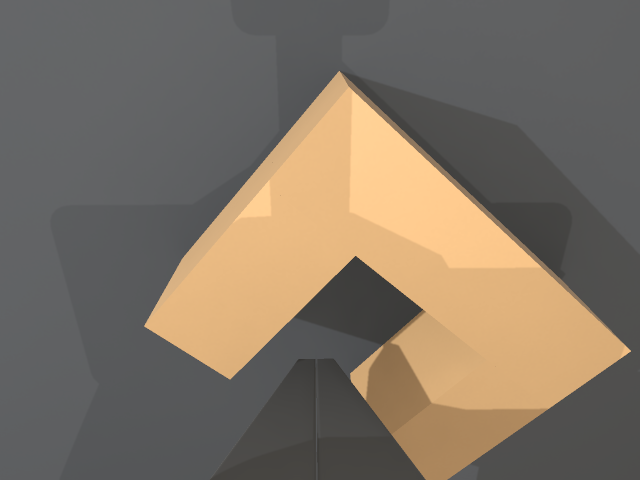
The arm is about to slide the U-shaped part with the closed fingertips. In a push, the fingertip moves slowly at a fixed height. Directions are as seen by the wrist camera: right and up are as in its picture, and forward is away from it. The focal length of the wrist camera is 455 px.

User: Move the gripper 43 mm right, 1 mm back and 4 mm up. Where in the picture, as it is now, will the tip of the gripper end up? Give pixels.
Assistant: [487, 356]

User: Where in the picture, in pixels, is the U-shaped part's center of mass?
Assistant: [397, 286]

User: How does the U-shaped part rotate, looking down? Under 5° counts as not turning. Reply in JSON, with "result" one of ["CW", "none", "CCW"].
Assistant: {"result": "CCW"}
